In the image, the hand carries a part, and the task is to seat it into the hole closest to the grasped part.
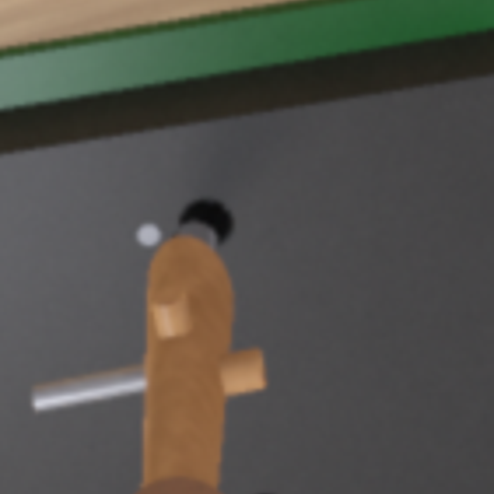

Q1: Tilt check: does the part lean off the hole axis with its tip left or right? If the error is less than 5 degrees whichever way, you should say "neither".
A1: neither

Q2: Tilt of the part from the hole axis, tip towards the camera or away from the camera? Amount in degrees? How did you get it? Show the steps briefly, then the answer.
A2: If it were straight, the part would be seen about 29° from end-on
It's seen about 27° from end-on
Its back end leans 29 - 27 = 2° towards the camera, so its tip points away from the camera
So: Away, 2 degrees

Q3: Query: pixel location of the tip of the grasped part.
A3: (193, 243)

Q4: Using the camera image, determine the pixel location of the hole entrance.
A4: (206, 223)

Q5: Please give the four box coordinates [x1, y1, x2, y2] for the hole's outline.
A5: [180, 200, 232, 247]

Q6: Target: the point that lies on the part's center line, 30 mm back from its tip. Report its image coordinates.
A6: (182, 447)

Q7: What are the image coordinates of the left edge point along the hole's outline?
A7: (180, 221)

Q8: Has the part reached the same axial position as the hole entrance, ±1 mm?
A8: No

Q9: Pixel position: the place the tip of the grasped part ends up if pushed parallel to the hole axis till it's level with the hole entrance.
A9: (196, 217)

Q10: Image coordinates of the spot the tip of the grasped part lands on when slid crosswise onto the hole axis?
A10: (204, 250)

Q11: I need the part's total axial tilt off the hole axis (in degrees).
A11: 3 degrees
